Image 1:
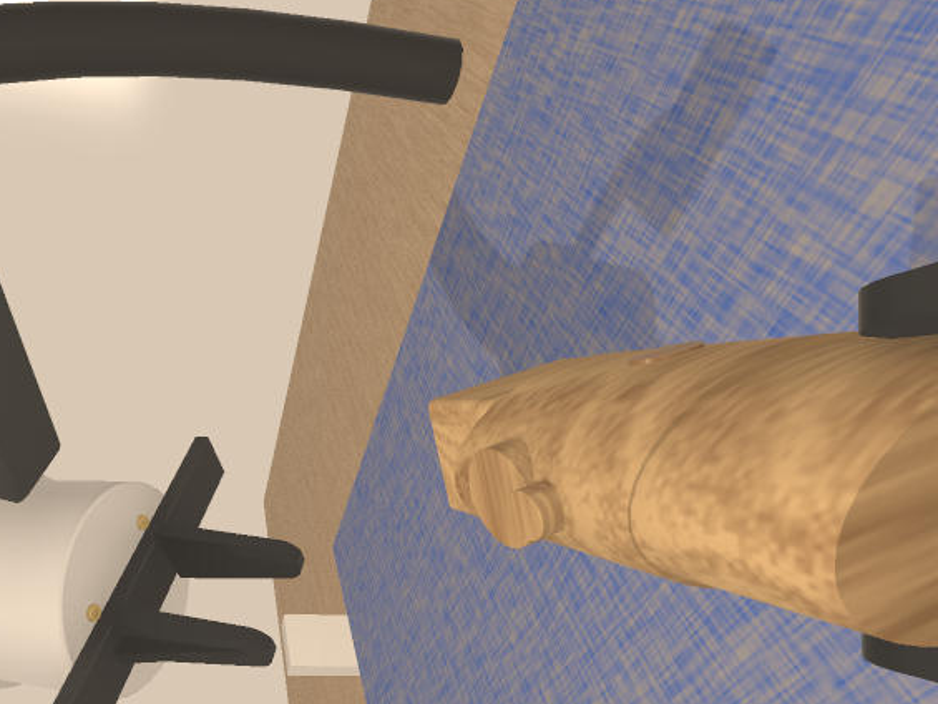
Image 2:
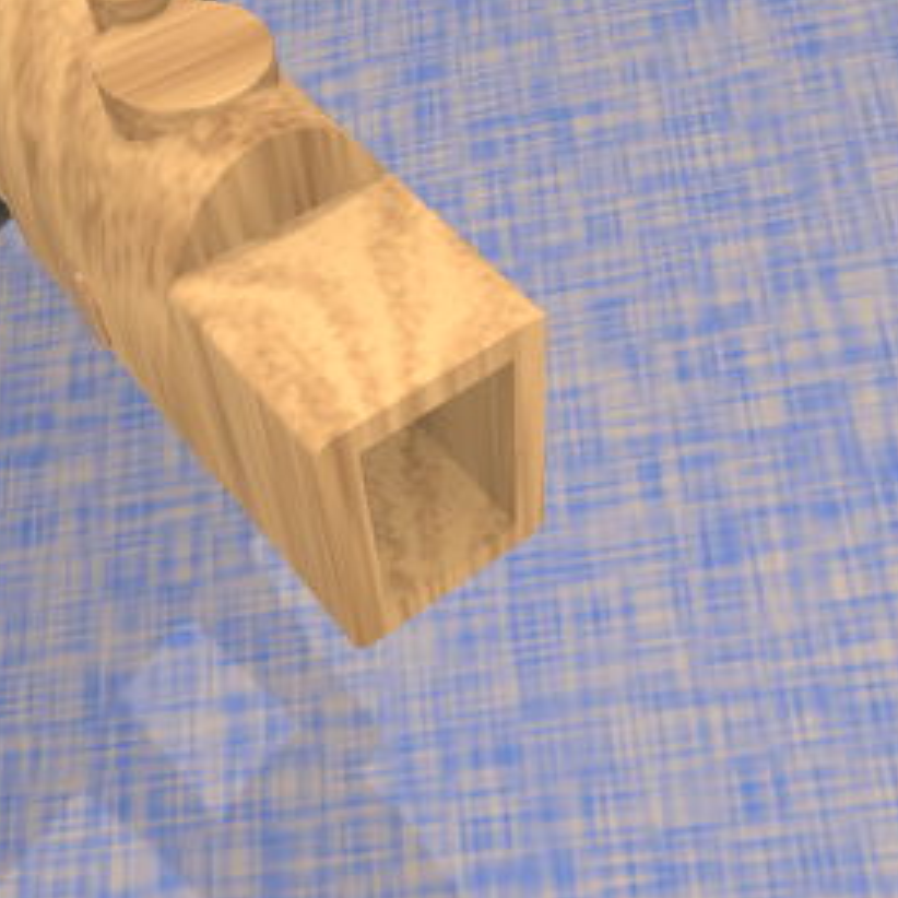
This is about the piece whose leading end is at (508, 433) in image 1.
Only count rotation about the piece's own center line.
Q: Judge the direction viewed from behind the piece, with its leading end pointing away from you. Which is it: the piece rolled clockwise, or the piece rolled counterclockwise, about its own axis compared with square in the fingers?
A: counterclockwise
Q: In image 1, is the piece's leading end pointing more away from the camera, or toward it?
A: away
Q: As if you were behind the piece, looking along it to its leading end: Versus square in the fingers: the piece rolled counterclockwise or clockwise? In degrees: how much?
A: counterclockwise, 16.9°
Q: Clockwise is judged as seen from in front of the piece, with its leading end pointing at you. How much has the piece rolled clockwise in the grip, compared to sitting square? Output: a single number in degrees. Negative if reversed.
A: 16.9
